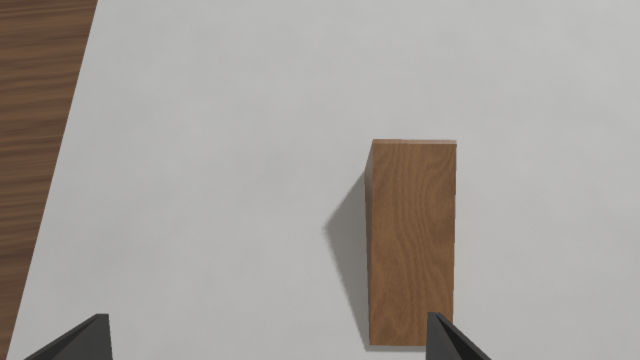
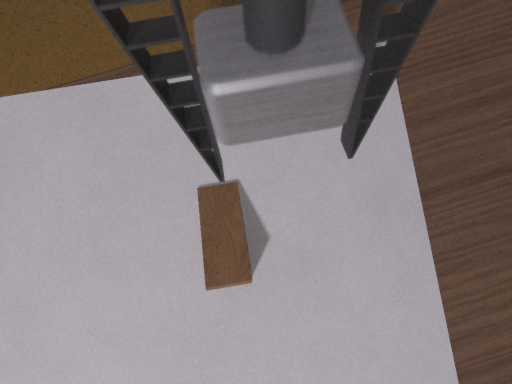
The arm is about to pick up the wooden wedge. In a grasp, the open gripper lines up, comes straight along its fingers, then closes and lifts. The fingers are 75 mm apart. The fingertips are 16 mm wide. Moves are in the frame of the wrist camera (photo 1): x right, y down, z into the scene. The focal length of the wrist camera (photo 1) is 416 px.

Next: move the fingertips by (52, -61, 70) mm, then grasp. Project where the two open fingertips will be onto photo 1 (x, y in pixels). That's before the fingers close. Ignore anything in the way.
(326, 126) and (510, 126)

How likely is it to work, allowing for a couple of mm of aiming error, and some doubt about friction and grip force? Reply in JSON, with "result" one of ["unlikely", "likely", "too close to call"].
{"result": "too close to call"}
